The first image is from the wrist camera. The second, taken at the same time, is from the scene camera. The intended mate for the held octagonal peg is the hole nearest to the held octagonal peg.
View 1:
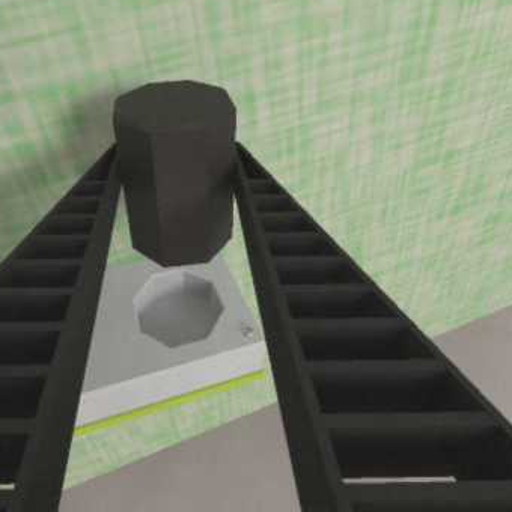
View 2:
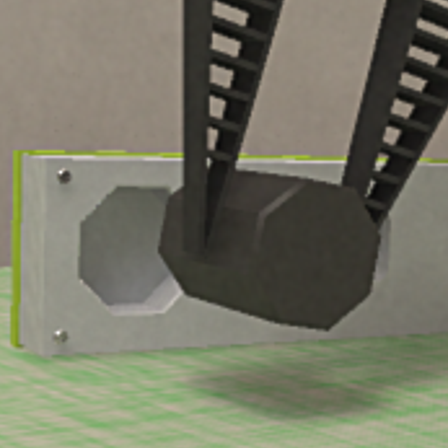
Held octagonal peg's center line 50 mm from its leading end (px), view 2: (312, 254)
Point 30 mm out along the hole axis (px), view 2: (180, 261)
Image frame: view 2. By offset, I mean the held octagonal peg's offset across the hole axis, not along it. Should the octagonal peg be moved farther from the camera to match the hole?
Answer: Yes
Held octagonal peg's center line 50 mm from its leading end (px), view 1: (173, 109)
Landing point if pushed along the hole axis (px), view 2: (141, 217)
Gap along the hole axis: 54.9 mm
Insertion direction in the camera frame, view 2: [-0.51, -0.11, 0.86]
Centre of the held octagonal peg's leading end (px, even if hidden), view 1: (181, 230)
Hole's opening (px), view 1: (178, 303)
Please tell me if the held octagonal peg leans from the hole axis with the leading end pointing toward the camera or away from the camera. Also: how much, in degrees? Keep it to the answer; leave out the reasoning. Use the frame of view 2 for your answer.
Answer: Toward, 1 degree
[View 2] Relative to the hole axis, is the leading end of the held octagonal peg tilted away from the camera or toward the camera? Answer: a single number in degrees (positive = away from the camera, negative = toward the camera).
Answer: -1
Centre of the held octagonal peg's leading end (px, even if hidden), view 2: (219, 234)
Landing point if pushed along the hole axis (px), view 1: (183, 322)
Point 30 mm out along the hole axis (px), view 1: (176, 258)
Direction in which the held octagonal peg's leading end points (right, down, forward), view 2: [-0.53, -0.11, 0.84]
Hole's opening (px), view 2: (140, 250)
